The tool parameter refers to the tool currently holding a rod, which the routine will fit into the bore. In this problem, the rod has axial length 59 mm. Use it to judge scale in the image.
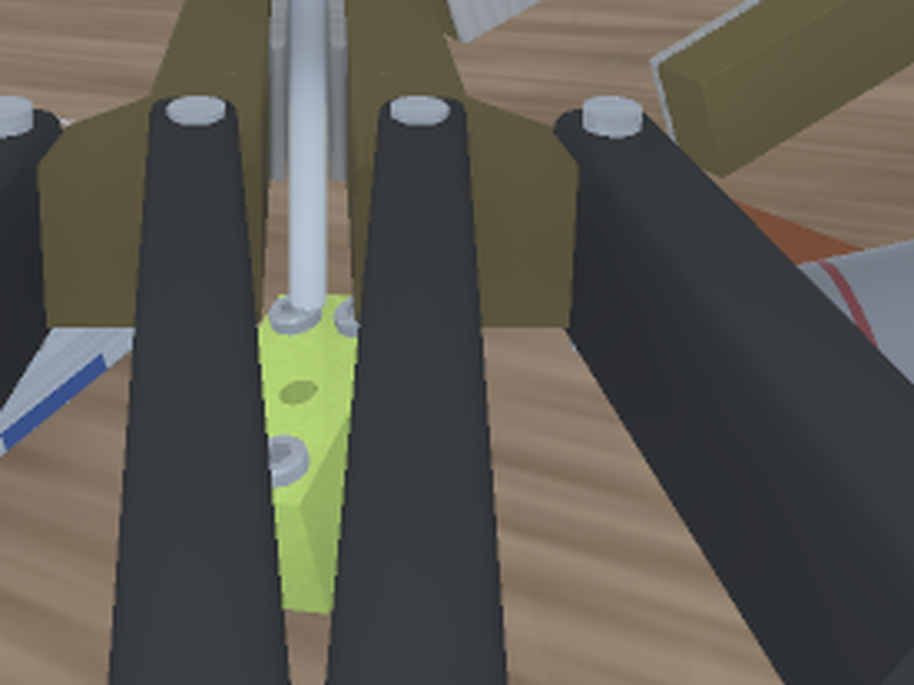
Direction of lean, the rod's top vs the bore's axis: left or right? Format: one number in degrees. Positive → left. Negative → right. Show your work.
Leading end at [307, 306]
30 mm back along its center line: [307, 65]
If it were straight, that would be at [248, 75]
The difference has a component of 60.3 px right
At about 9.08 px/mm, that's 60.3 / 9.08 = 6.6 mm
Its top leans asin(6.6 / 30) = 13° that way, so its leading end points left
So: -13
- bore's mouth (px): [298, 392]
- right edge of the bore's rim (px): [317, 386]
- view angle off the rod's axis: 60 deg
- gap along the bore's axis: 10.2 mm
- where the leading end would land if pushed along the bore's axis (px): [326, 378]
